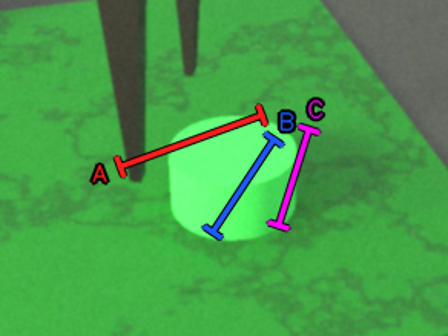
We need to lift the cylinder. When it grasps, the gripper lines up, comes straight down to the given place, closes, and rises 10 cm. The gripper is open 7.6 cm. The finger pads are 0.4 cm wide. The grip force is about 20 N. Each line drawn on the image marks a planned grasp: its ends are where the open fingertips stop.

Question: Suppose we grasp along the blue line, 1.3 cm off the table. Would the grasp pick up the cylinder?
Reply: Yes
